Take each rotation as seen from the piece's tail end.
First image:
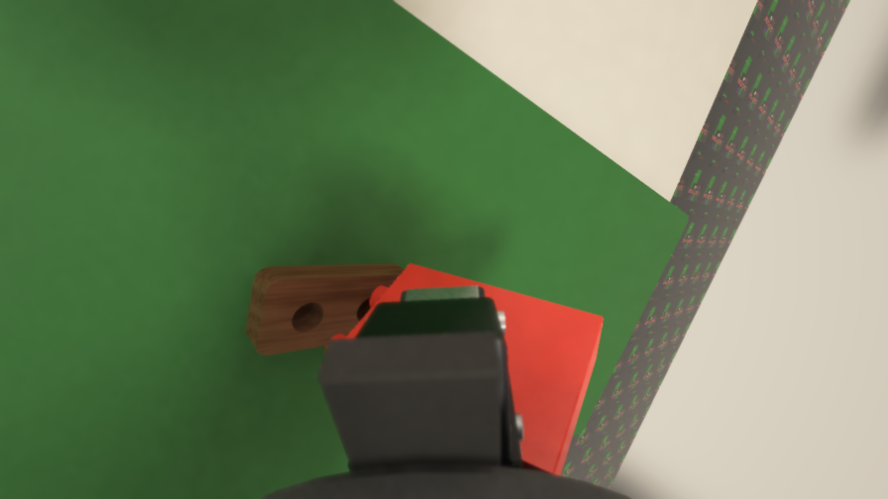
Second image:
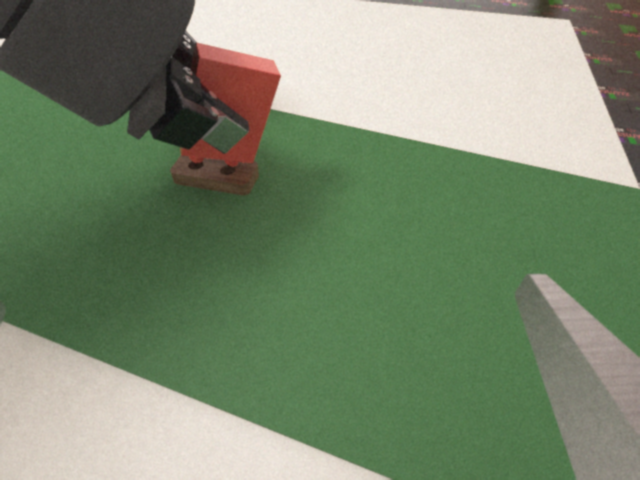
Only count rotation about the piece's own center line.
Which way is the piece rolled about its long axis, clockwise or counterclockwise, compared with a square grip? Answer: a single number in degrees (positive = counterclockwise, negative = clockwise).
5

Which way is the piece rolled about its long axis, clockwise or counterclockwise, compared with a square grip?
counterclockwise
